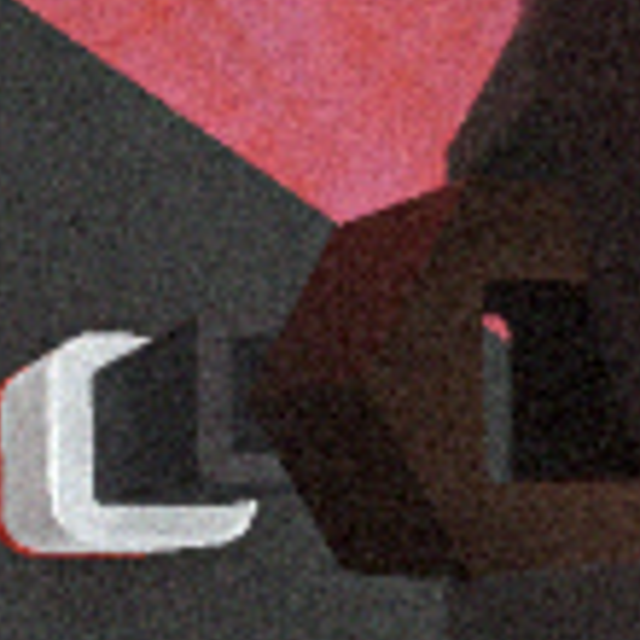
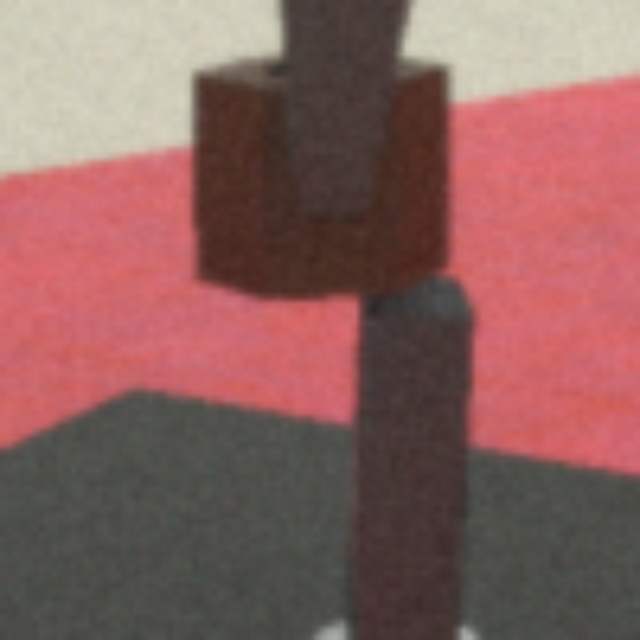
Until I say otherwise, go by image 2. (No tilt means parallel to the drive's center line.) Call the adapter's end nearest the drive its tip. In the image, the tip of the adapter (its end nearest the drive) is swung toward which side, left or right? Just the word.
right

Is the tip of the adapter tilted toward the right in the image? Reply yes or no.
yes

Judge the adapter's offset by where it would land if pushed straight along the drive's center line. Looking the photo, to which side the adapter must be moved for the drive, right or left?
Right
